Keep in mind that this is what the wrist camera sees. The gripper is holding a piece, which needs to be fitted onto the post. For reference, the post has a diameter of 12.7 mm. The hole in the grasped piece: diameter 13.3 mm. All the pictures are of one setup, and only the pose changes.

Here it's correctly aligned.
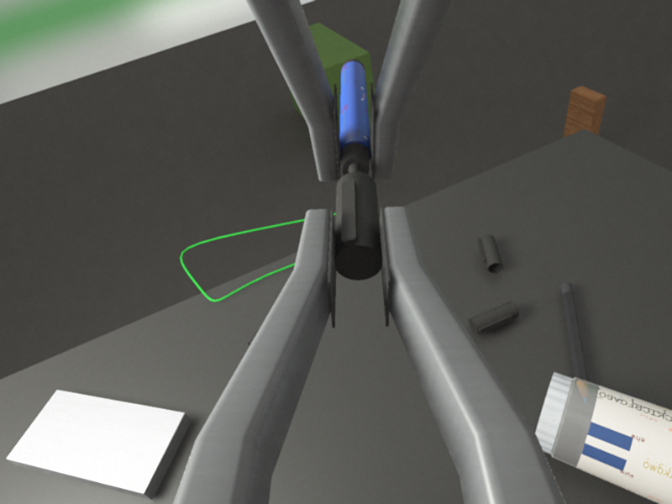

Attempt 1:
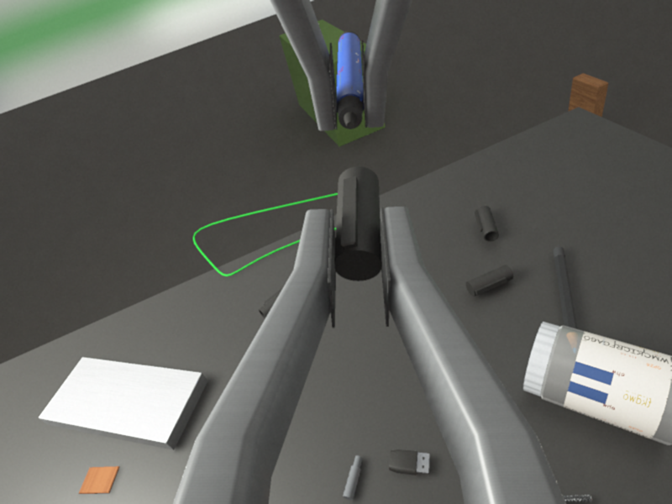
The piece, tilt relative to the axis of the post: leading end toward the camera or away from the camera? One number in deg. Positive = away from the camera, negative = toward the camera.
-6
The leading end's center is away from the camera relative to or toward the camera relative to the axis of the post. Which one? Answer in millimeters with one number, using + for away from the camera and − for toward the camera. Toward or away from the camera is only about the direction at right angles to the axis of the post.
0.6
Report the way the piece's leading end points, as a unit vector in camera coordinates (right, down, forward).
[0.03, -0.75, 0.66]

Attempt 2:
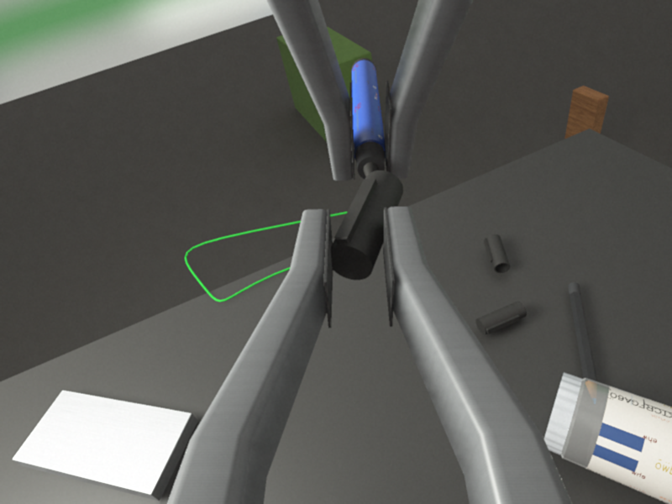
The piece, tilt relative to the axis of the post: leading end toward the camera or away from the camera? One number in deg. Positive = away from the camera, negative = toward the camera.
-1
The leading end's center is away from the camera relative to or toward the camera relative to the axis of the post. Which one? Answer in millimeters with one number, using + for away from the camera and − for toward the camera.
-0.1
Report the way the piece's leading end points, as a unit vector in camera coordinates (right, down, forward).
[0.33, -0.68, 0.65]

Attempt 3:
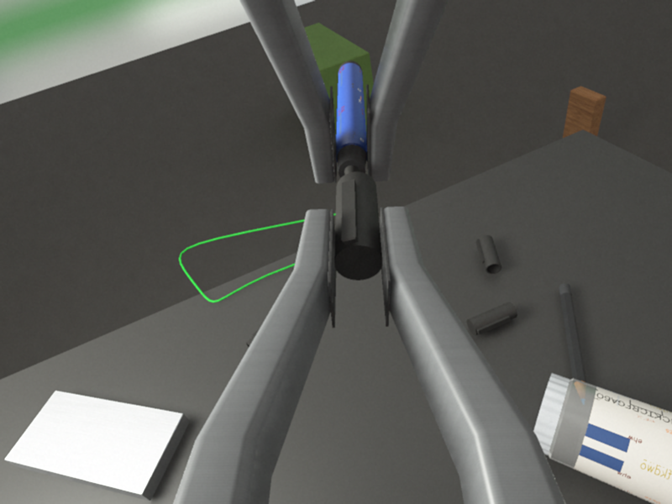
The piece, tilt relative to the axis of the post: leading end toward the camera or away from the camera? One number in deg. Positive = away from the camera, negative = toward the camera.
0
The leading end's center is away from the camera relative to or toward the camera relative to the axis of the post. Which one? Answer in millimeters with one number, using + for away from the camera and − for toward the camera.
-0.6
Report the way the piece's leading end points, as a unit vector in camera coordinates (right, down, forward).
[0.01, -0.68, 0.73]

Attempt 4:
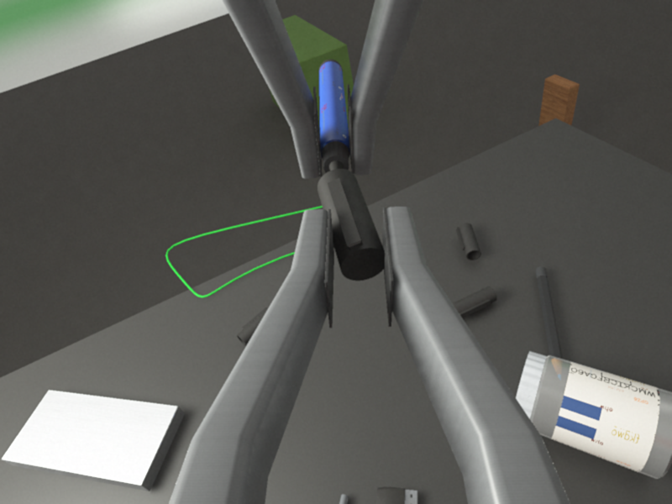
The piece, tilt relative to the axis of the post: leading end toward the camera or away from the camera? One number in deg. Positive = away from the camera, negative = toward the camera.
-4
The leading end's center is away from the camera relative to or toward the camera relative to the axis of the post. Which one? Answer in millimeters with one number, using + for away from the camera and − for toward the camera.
-8.3
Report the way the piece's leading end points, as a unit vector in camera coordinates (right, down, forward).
[-0.21, -0.72, 0.67]

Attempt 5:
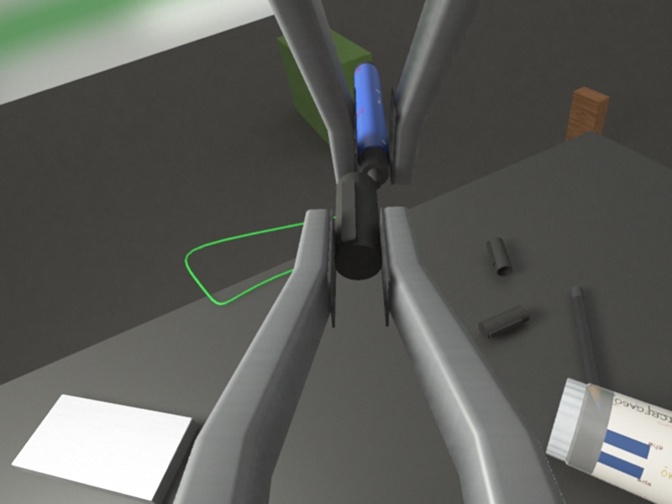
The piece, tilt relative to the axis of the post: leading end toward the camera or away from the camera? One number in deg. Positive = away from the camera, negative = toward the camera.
0
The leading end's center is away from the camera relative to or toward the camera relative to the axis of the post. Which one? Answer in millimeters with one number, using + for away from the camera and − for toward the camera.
0.0
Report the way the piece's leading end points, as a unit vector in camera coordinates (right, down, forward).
[0.01, -0.68, 0.74]

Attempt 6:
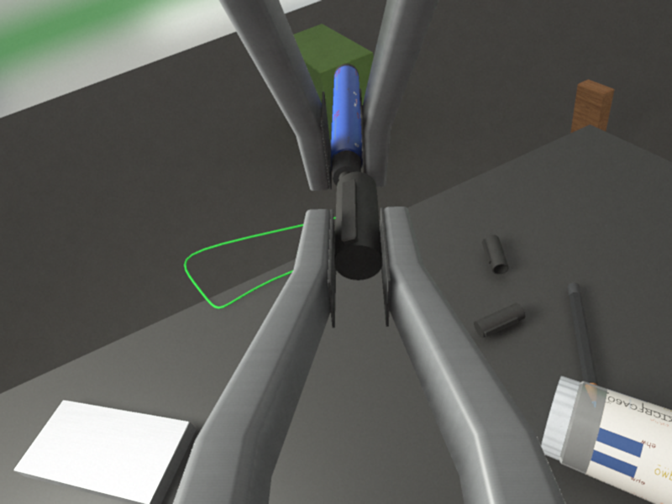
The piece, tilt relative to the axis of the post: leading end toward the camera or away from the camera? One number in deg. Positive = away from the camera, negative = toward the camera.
0
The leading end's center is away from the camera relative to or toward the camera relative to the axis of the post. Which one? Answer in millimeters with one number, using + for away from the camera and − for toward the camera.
-0.2
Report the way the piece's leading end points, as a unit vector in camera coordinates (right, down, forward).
[0.02, -0.68, 0.74]

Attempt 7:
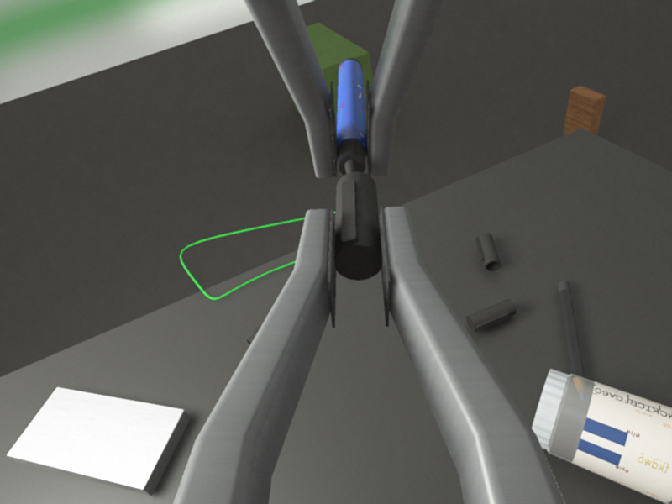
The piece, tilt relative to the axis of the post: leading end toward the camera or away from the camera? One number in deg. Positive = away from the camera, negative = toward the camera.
0
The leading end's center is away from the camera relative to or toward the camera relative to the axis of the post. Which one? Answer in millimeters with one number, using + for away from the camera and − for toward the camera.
-0.2
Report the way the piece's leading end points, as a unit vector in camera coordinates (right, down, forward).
[0.01, -0.68, 0.73]
